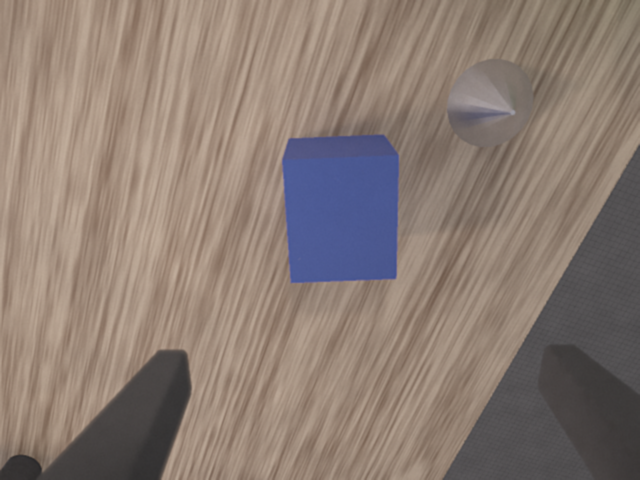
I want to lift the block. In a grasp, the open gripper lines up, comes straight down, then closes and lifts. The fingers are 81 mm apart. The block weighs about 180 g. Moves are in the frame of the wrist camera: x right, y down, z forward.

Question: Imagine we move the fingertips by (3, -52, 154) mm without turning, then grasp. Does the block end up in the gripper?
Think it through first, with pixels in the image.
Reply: Open fingertips: (270, 199) and (419, 197)
Their height above the table: 25 mm
Way in: clear.
The fingers overlap it by 31 mm from their tips.
Width at the pads: 54 mm
Once gripped, the pads press on it head-on.
Weight: about 180 g
Center of mass: (339, 204), 3 mm horizontally from the middle of where it's gripped
The pads can hold that.
Answer: Yes
